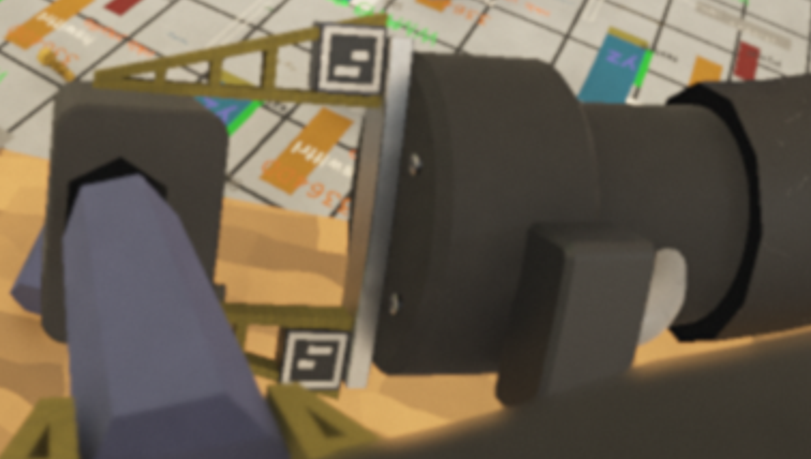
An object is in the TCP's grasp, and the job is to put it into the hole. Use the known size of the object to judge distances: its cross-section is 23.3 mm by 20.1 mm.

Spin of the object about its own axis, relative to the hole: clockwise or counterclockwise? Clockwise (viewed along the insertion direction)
clockwise
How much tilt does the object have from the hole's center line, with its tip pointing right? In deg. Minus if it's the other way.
1
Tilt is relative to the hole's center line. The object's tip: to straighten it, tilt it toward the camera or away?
Away, by 2°.
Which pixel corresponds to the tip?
(120, 227)
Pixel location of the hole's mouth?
(115, 212)
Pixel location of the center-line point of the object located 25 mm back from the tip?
(131, 272)
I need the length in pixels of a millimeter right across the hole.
4.7
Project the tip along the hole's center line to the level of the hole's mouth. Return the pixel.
(115, 211)
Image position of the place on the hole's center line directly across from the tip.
(120, 228)
